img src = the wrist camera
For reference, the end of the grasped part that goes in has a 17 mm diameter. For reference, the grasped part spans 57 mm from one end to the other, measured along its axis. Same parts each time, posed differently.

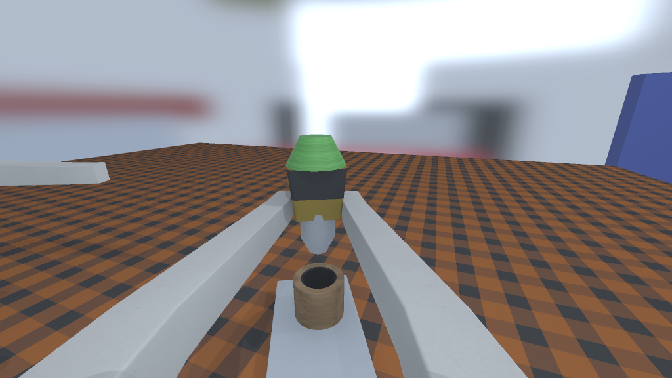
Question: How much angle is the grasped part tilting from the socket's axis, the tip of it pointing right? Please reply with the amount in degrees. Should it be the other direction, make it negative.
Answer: 0
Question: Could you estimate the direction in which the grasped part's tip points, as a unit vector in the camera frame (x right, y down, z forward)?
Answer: [0.00, 0.96, 0.29]

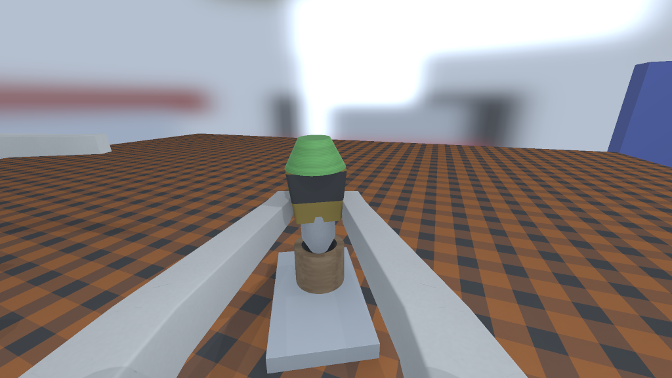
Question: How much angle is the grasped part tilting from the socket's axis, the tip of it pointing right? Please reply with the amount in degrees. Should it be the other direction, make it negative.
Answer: 1
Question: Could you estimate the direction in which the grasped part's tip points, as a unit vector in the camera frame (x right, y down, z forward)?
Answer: [0.02, 0.93, 0.36]

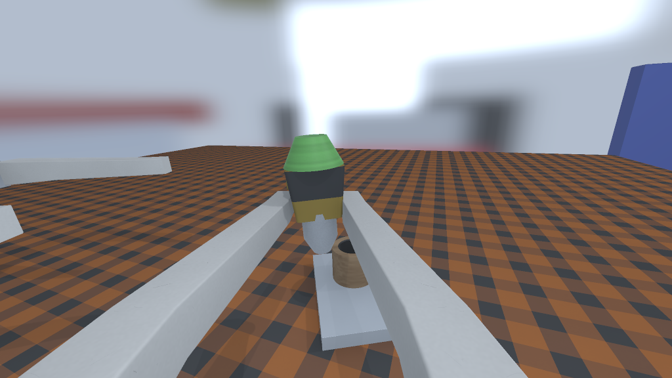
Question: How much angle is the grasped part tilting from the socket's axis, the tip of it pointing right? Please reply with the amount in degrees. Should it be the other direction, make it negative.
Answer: 3
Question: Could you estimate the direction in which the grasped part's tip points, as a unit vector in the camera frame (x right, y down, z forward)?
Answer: [0.07, 0.95, 0.29]

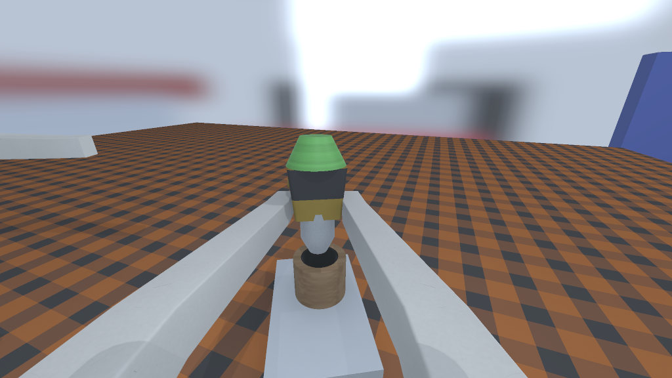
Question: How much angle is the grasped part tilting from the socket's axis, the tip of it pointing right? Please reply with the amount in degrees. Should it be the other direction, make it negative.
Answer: 0
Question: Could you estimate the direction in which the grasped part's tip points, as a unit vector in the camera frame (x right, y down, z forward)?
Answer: [0.00, 0.96, 0.29]

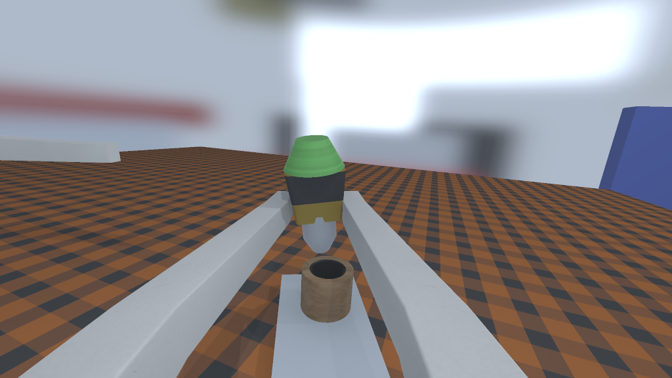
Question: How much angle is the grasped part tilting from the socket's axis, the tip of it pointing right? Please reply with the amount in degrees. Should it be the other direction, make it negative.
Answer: 6
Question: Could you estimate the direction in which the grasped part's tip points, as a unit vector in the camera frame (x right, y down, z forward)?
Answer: [0.05, 0.92, 0.38]

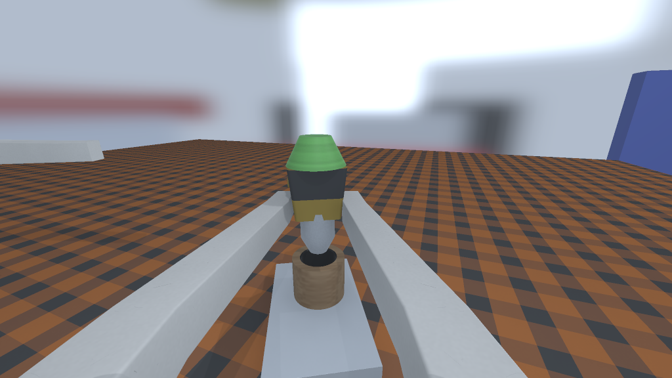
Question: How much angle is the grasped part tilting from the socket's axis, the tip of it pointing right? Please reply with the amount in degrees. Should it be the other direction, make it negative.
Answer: 0
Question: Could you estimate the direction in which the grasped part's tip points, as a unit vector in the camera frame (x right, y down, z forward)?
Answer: [0.00, 0.96, 0.29]

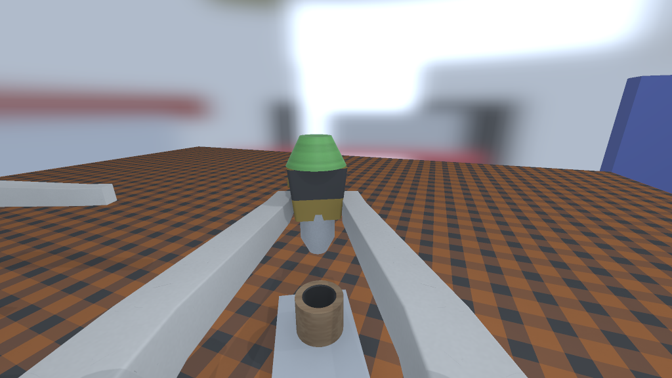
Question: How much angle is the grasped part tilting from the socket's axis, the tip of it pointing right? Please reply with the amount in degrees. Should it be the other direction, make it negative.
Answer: 0
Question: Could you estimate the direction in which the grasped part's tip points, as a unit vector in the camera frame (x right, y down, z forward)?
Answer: [0.00, 0.96, 0.29]

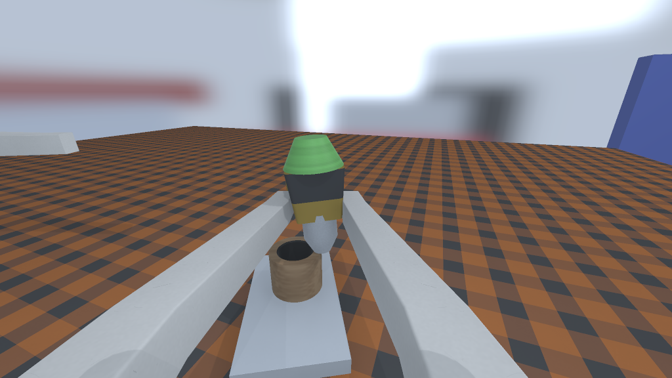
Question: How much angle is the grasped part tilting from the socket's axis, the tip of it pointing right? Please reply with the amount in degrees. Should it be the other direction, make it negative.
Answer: 4
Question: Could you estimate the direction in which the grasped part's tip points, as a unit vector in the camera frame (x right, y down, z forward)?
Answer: [0.07, 0.94, 0.33]
